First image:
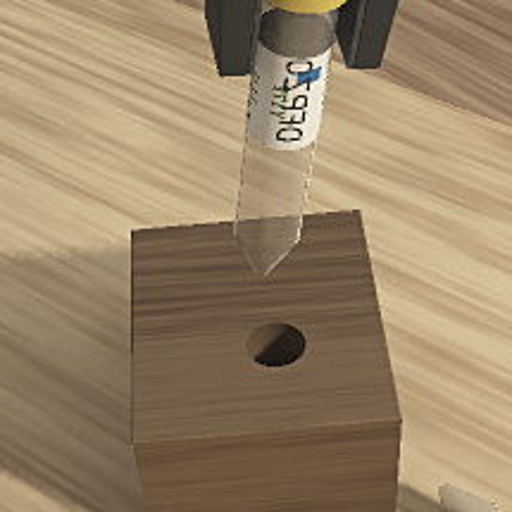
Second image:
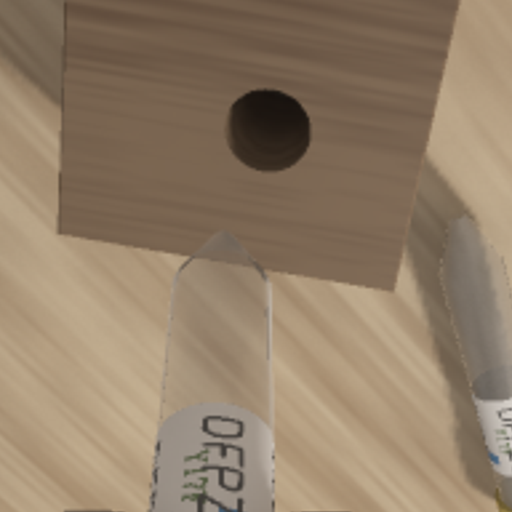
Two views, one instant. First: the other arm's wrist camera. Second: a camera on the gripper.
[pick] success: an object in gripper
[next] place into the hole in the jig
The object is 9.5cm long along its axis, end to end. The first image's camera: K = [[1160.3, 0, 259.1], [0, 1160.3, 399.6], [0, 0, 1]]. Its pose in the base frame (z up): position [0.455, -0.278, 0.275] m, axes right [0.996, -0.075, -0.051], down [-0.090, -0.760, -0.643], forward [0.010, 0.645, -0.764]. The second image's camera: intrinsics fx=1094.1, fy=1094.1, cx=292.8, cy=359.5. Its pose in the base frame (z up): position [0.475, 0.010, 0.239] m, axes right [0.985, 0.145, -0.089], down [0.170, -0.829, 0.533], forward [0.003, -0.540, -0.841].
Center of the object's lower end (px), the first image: (261, 269)
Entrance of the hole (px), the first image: (275, 344)
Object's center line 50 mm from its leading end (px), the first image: (283, 113)
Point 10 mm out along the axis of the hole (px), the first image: (274, 318)
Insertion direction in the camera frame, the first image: [0.05, 0.64, 0.76]
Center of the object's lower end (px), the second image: (223, 240)
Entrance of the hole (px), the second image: (267, 131)
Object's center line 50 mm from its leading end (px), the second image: (214, 461)
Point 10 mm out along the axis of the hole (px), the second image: (261, 151)
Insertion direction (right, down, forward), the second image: [0.09, -0.53, 0.84]
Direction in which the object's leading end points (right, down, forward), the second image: [-0.02, -0.65, 0.76]
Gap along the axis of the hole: 34.1 mm
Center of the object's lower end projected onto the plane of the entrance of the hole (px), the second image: (249, 161)
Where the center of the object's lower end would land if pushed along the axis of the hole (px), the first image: (267, 363)

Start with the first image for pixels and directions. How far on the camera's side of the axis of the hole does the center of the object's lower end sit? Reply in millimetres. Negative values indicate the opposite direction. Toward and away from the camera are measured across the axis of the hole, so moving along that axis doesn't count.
6.6

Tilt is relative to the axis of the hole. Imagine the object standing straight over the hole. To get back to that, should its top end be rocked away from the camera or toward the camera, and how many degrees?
Away from the camera, 7 degrees.

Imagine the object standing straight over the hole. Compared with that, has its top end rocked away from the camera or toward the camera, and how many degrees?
Toward the camera, 7 degrees.

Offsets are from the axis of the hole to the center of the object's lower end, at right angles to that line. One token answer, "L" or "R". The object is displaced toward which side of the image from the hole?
L

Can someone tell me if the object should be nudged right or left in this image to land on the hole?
It should be nudged right.

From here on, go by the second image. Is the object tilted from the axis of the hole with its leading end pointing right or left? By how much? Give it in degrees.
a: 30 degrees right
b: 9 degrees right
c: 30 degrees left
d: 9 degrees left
d

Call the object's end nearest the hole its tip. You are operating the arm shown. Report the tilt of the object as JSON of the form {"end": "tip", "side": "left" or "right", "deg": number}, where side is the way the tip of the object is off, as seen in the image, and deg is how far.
{"end": "tip", "side": "left", "deg": 9}
